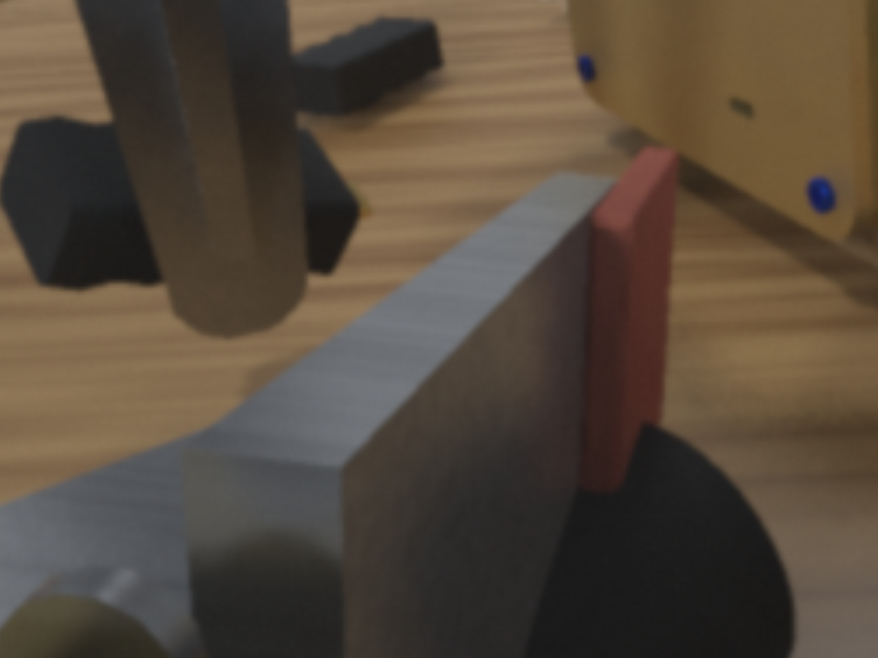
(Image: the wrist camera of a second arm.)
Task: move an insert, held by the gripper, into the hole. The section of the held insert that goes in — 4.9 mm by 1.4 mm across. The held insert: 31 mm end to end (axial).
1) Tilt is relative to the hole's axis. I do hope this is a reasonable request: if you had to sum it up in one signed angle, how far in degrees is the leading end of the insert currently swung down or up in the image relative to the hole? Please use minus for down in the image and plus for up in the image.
-13.2°
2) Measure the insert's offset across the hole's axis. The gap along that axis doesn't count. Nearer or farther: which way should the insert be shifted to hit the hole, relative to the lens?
Nearer
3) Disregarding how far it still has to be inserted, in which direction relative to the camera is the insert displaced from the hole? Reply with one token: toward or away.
away
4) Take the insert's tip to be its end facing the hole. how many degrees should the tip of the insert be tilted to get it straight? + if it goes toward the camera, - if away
+24.4°
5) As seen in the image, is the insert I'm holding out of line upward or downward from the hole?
upward
